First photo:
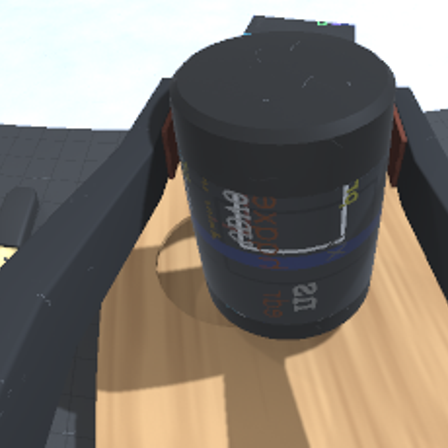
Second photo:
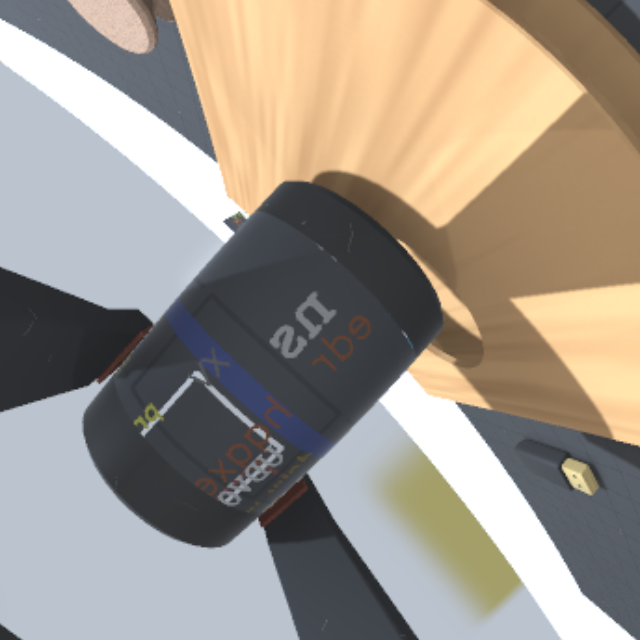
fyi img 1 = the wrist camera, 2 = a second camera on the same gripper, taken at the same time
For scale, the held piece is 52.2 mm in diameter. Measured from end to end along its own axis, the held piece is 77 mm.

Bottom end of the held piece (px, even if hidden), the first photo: (288, 276)
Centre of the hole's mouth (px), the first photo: (233, 260)
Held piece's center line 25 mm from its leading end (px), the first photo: (286, 226)
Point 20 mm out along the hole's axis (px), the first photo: (230, 226)
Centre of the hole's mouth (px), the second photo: (406, 297)
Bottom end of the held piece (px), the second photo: (364, 253)
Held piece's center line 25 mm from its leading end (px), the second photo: (297, 327)
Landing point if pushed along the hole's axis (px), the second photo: (374, 242)
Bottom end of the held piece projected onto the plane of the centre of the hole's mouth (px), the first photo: (288, 282)
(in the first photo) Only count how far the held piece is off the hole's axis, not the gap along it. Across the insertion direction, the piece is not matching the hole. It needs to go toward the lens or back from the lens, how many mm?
Back from the lens, 9 mm.
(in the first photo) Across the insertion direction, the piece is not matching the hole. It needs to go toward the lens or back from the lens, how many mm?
Back from the lens, 9 mm.
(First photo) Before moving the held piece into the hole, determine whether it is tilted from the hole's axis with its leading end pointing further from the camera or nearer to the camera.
Nearer
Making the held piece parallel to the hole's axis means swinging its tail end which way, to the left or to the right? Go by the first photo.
Right
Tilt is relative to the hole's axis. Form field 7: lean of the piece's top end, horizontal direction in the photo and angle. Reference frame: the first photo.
Left, 3°
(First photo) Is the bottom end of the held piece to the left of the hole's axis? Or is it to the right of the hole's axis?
Right
